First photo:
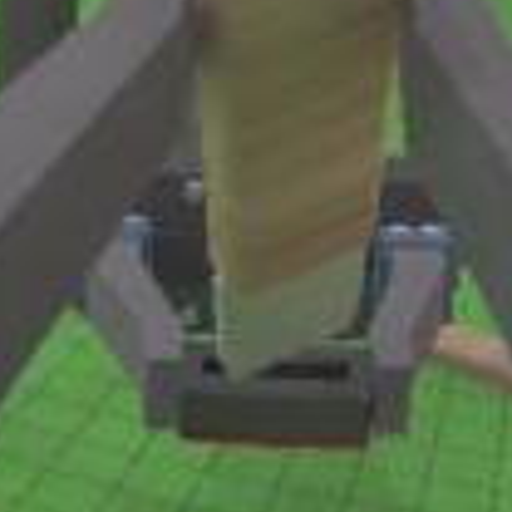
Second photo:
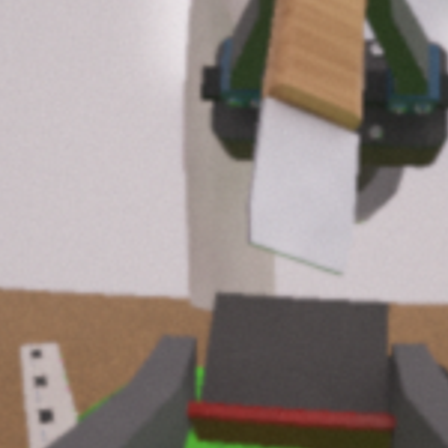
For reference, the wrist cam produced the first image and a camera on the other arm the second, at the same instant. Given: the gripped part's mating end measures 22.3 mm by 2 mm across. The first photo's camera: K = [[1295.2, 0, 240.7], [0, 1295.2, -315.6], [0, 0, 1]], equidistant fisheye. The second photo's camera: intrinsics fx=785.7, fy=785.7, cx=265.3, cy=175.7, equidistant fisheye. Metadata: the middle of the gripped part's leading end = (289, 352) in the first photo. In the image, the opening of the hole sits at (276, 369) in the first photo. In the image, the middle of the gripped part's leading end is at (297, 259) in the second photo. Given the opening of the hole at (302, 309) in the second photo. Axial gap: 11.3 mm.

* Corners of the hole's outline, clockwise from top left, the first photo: (203, 355), (350, 363), (349, 381), (201, 373)
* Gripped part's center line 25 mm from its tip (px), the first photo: (291, 278)
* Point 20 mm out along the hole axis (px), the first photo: (278, 323)
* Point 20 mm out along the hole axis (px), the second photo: (310, 218)
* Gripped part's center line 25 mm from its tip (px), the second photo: (307, 152)
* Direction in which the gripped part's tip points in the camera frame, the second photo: [-0.11, 0.81, -0.57]
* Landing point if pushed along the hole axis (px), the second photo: (292, 312)
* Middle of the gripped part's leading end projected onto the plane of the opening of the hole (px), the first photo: (287, 377)
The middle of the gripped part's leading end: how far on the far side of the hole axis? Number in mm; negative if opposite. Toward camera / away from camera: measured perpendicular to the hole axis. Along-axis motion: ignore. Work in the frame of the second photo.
+1.5
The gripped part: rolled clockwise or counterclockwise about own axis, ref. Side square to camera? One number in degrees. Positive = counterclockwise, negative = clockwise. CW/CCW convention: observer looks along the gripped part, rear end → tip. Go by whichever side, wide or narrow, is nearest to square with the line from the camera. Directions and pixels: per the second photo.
+26
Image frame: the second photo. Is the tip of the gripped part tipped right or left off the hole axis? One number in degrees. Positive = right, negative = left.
0
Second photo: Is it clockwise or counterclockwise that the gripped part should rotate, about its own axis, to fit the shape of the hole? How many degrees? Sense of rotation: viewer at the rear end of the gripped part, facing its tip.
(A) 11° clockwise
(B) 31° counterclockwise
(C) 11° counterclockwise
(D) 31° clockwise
D
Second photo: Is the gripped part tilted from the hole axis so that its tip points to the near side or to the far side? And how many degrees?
3° to the far side
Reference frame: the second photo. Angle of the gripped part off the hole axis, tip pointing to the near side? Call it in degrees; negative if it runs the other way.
-3
